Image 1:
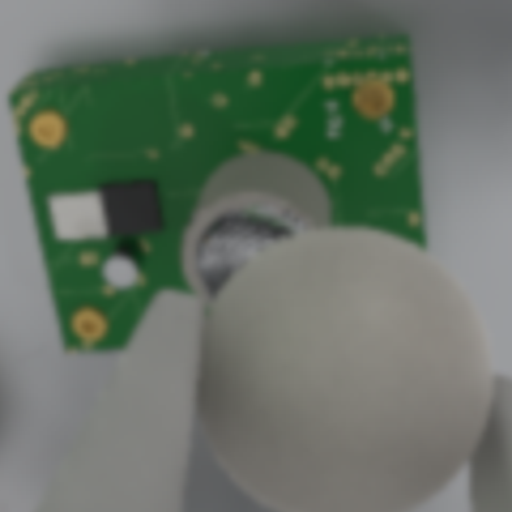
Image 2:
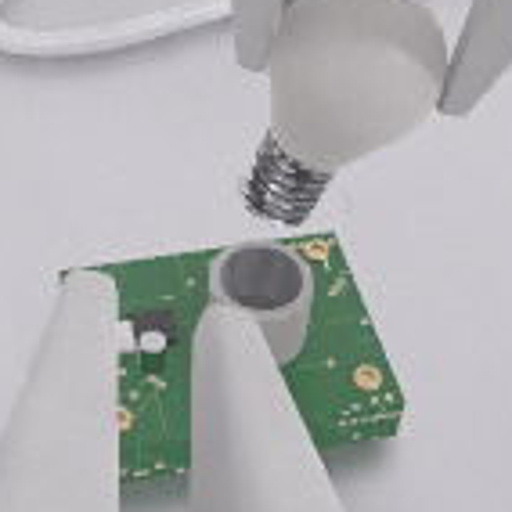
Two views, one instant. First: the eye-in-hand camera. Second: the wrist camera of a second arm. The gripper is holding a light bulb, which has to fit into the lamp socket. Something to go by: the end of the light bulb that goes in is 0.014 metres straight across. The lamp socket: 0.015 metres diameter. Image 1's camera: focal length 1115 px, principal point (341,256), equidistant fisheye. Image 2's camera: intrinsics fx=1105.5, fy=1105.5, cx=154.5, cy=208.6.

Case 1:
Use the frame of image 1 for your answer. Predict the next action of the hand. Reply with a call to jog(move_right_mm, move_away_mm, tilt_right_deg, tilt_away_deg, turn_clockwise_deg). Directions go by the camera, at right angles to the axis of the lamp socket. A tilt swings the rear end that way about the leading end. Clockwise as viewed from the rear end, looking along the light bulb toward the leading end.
jog(-0.1, 6.8, -21, 10, 0)
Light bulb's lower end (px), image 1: (254,258)
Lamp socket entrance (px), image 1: (252,260)
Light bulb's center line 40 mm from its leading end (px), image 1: (379,425)
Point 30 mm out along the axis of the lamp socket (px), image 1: (219,384)
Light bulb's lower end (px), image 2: (271,202)
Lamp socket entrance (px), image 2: (261,277)
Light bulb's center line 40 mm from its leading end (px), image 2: (386,16)
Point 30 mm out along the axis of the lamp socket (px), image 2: (274,155)
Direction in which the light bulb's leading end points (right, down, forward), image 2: [-0.38, 0.71, 0.60]
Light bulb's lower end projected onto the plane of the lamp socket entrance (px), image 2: (265,249)
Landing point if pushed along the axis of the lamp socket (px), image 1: (265,215)
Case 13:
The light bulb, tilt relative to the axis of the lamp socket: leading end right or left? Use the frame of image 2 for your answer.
Left
